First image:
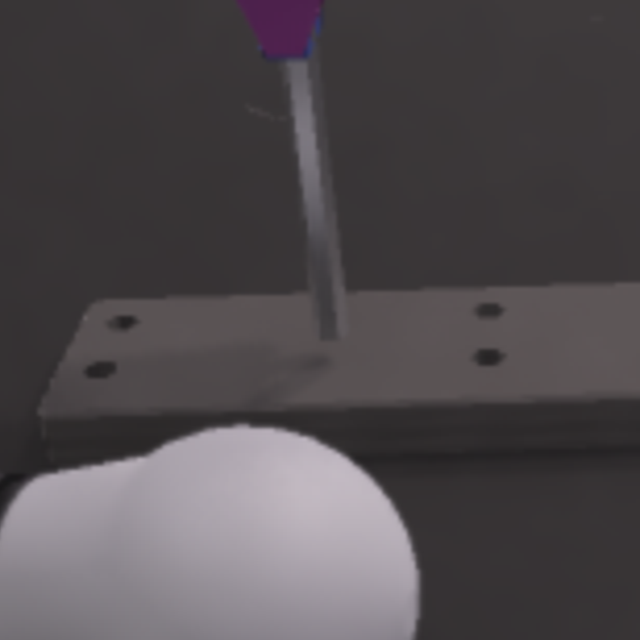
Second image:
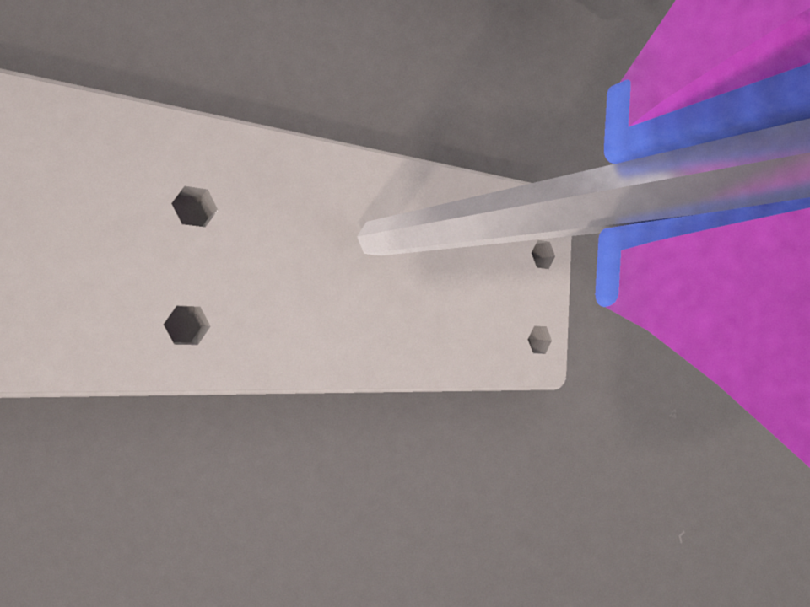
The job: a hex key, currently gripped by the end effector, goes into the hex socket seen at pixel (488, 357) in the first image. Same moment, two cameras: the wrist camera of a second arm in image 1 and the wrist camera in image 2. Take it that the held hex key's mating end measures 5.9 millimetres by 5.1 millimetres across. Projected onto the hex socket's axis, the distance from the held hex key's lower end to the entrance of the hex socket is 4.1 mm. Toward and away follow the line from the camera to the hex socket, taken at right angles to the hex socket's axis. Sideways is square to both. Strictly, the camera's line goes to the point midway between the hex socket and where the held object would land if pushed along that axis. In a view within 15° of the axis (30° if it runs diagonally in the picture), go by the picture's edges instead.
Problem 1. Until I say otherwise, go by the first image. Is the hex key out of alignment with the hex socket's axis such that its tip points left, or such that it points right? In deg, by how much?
0°

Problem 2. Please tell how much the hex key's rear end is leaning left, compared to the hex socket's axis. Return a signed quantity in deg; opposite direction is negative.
0

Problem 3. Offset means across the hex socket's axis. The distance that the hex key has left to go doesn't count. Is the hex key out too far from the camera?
Yes

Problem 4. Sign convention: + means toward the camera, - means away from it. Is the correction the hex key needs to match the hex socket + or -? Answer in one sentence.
The correction is +.

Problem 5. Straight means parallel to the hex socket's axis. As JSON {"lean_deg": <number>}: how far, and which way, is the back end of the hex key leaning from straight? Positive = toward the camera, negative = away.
{"lean_deg": -2}

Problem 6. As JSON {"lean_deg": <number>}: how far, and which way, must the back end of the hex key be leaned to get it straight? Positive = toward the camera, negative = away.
{"lean_deg": 2}

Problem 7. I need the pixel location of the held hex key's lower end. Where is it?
x=332, y=335

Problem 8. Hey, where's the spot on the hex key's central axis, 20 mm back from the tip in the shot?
x=319, y=225

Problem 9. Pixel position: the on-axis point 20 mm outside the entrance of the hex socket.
x=482, y=250

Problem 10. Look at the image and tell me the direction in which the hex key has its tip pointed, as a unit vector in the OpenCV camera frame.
[0.02, 0.83, 0.56]

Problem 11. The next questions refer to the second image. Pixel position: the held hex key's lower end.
x=372, y=239

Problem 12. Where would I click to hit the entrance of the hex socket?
x=195, y=206

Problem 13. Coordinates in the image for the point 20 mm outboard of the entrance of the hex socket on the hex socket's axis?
x=222, y=179

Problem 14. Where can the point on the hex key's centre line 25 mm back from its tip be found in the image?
x=459, y=224

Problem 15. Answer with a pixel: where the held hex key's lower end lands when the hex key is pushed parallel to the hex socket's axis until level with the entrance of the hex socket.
x=362, y=241

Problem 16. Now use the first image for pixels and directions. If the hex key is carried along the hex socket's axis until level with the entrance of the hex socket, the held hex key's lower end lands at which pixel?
x=334, y=356

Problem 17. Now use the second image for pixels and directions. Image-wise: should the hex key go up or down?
Up

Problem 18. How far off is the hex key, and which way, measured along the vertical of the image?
15 mm toward the bottom
